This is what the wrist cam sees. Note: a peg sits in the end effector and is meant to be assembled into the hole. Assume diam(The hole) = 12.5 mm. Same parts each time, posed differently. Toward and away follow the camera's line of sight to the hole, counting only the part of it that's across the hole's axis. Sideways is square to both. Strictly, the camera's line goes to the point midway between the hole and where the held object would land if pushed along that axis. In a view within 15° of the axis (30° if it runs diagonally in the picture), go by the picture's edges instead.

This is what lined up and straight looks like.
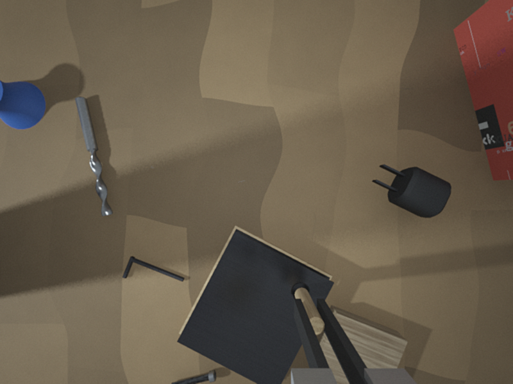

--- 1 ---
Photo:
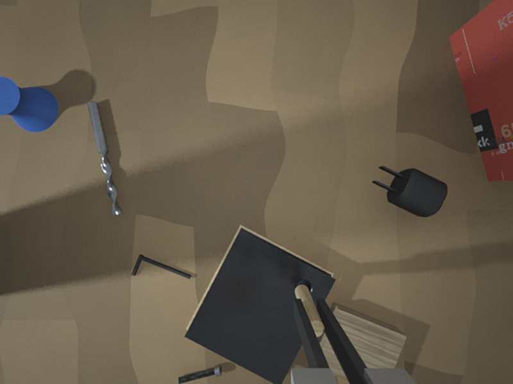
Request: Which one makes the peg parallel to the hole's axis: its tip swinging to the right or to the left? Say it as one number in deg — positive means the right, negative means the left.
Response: -3

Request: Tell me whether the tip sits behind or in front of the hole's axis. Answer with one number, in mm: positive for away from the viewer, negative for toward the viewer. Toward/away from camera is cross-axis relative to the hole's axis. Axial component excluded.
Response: -3.9

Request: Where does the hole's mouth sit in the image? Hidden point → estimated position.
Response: x=303, y=288

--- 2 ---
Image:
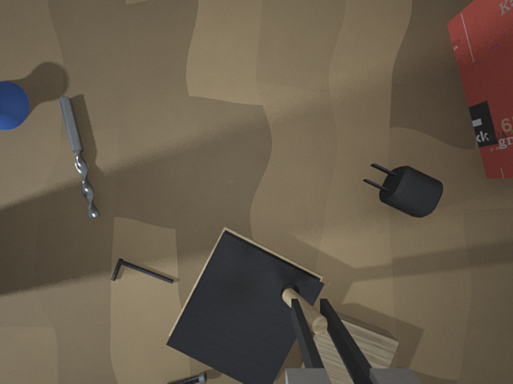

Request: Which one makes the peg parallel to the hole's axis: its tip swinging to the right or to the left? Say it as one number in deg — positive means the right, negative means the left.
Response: 17

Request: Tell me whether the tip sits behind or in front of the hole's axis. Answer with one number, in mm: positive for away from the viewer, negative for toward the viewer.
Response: -0.9

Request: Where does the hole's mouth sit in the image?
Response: x=290, y=293

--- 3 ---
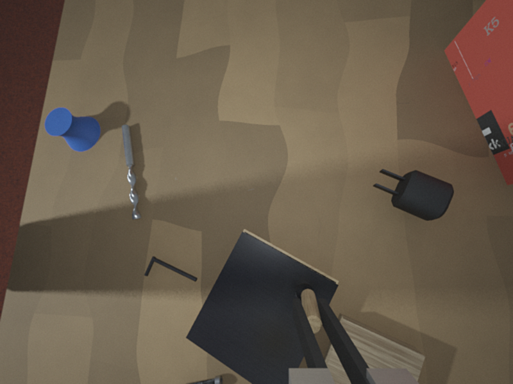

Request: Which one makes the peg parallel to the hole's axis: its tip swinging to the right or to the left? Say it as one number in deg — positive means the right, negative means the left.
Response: 0

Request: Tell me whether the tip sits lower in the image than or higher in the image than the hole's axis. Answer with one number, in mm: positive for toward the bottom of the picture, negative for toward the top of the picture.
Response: 0.1

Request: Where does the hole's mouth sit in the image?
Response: x=304, y=293

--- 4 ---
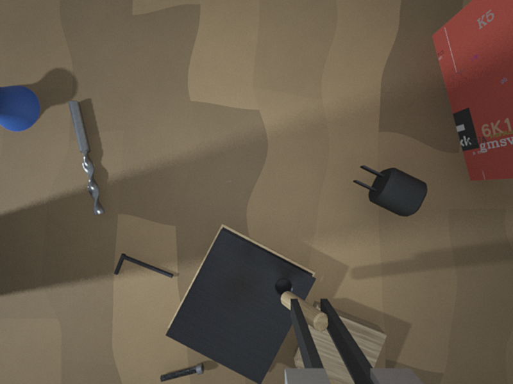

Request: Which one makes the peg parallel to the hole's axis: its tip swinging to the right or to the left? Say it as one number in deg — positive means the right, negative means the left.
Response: 20

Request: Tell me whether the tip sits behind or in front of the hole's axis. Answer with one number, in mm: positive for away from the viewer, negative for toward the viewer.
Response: 2.4

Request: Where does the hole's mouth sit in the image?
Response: x=283, y=287

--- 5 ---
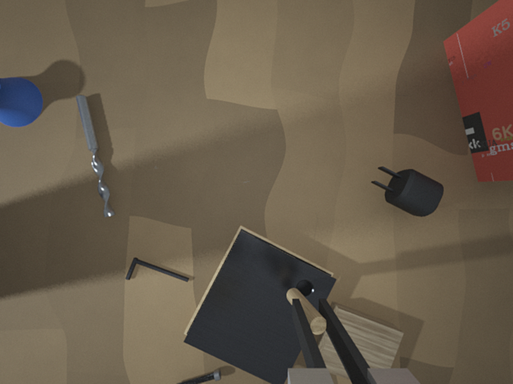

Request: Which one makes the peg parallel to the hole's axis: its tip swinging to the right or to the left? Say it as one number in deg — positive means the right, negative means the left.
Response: 6

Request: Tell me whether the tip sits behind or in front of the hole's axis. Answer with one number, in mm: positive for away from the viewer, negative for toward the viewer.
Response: -6.2

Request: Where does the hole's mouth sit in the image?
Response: x=304, y=288

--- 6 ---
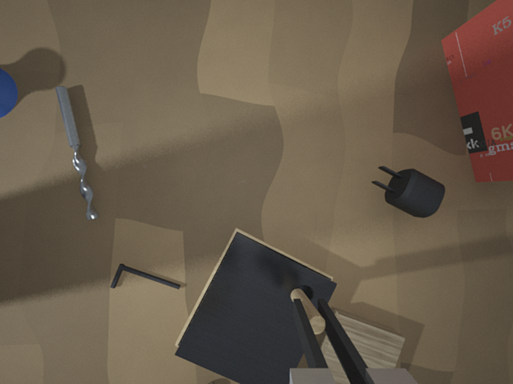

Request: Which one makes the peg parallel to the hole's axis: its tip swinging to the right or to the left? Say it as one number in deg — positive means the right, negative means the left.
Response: -1

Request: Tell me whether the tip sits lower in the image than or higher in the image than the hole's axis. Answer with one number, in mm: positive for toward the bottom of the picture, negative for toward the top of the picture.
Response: 0.0

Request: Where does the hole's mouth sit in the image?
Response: x=304, y=294

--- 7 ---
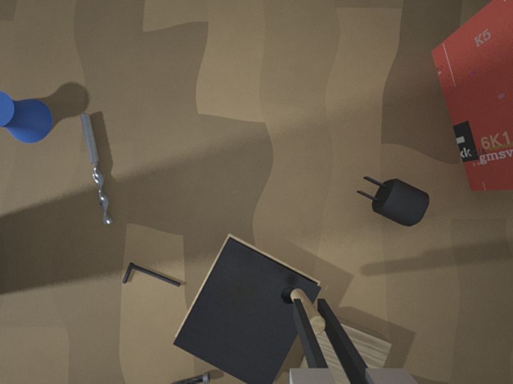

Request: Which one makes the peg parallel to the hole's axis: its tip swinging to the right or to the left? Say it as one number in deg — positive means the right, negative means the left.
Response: 5

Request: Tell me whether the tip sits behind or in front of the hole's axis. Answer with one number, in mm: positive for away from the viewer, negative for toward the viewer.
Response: -5.4

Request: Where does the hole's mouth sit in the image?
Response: x=289, y=296
